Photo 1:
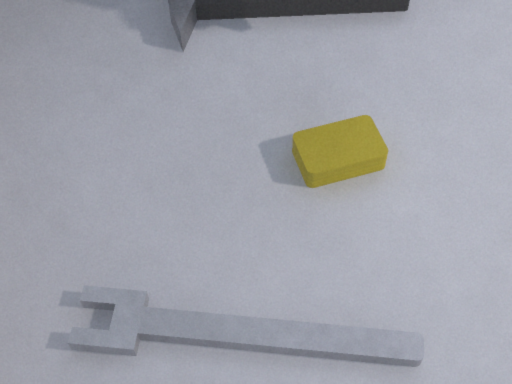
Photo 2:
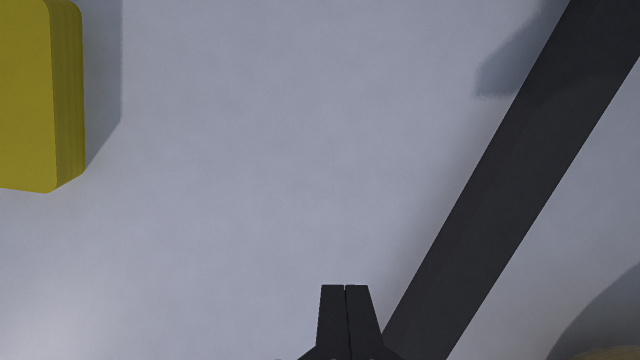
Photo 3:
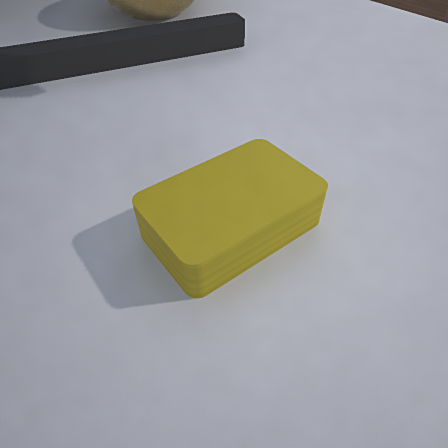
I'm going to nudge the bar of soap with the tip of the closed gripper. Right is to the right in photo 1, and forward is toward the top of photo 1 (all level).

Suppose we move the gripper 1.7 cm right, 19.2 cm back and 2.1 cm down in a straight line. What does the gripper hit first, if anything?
Nothing
